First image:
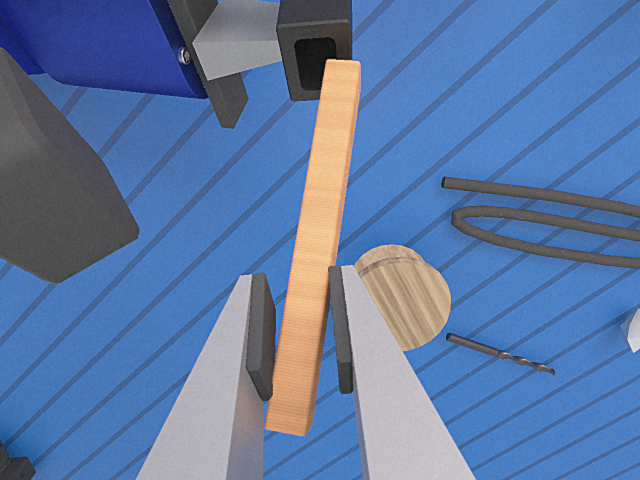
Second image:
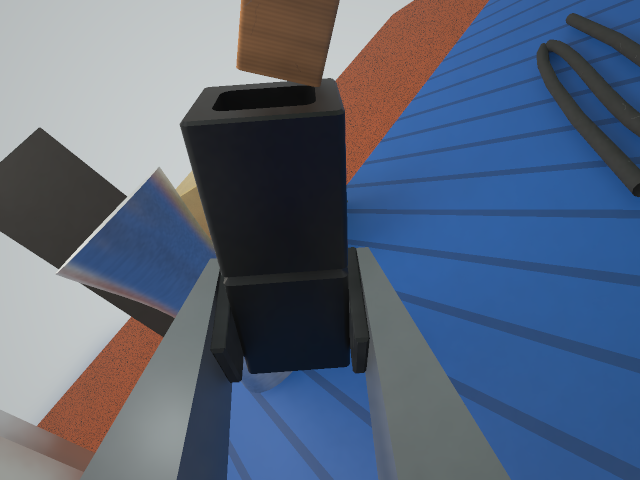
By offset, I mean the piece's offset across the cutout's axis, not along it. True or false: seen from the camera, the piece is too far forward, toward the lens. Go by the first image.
False

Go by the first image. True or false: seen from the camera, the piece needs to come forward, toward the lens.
True

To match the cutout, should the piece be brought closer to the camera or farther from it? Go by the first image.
Closer

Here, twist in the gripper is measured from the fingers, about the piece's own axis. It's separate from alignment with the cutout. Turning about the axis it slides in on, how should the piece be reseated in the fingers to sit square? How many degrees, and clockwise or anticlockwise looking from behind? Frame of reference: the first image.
4 degrees clockwise

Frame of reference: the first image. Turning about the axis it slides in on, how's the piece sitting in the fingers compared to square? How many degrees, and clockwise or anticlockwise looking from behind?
4 degrees anticlockwise

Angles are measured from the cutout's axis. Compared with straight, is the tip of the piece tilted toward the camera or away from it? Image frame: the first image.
The tip is tilted 17° toward the camera.

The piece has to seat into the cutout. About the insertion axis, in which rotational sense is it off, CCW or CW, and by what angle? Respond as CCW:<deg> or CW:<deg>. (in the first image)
CW:2

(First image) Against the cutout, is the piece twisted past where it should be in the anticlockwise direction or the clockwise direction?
clockwise

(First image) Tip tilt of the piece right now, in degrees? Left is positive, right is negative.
-7°

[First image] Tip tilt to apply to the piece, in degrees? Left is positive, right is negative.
+7°

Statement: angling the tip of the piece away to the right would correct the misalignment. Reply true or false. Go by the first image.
false

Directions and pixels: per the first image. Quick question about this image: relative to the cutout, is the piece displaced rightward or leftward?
It's displaced rightward.

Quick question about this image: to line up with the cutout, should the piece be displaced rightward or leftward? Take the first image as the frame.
It should be displaced leftward.
